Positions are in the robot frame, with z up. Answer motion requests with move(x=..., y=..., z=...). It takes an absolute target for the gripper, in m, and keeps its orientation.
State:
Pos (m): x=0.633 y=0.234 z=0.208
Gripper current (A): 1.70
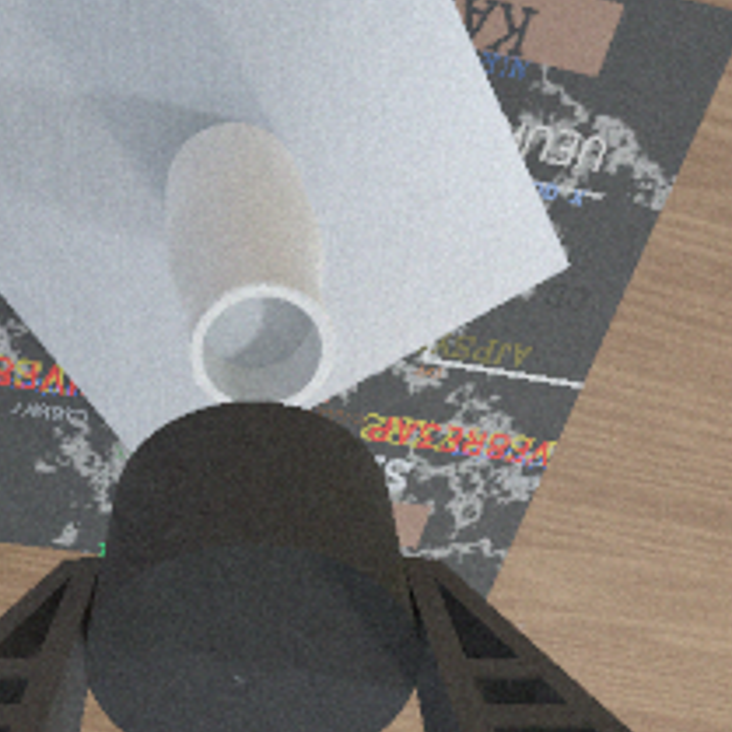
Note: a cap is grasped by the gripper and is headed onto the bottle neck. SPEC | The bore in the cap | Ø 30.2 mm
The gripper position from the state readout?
x=0.633 y=0.234 z=0.208

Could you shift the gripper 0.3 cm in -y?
move(x=0.633, y=0.231, z=0.208)

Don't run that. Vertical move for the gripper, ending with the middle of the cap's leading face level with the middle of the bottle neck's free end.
move(x=0.633, y=0.234, z=0.139)
